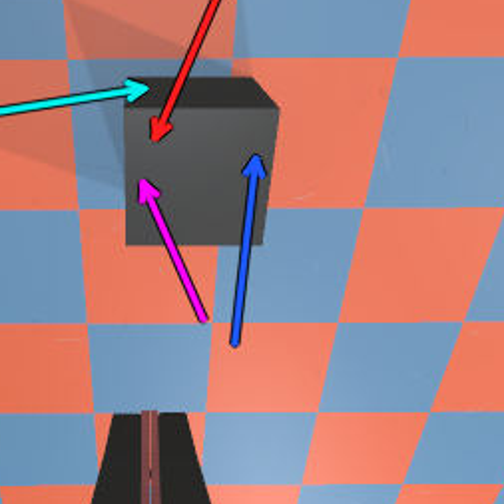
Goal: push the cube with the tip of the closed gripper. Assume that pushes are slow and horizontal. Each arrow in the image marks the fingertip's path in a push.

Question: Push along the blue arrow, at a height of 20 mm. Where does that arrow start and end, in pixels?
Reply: From (234, 343) to (255, 158)

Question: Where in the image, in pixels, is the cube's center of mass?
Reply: (191, 157)

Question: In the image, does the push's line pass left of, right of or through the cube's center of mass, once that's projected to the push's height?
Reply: Right of it

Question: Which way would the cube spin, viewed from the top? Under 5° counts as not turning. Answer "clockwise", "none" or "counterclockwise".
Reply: counterclockwise
